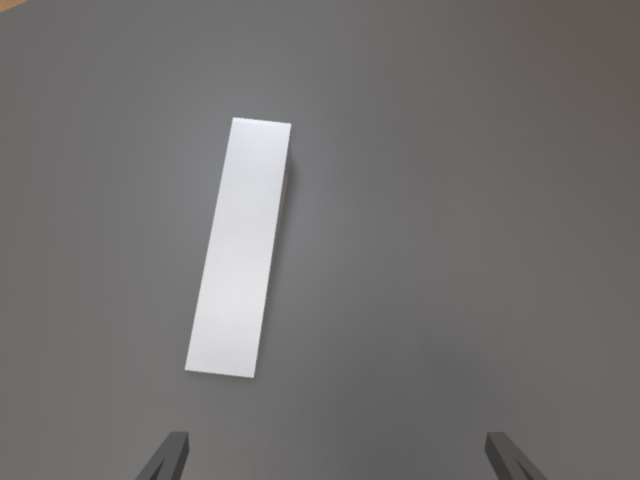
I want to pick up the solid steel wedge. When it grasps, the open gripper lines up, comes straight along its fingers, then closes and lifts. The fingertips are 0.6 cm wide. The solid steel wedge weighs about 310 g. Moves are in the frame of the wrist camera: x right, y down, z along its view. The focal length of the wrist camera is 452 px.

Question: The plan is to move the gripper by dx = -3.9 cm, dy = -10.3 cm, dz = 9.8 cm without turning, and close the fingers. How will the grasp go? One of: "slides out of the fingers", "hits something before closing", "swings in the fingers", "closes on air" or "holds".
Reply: holds
